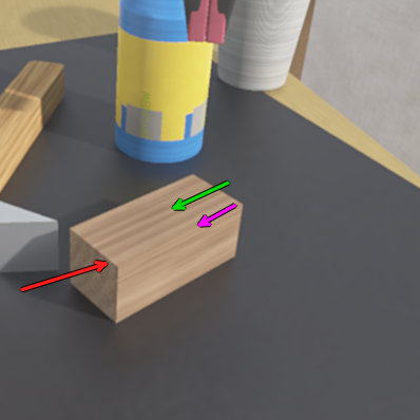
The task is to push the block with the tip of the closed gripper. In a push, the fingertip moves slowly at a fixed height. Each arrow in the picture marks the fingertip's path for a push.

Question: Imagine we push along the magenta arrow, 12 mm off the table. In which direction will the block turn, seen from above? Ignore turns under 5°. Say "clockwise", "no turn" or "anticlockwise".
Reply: no turn
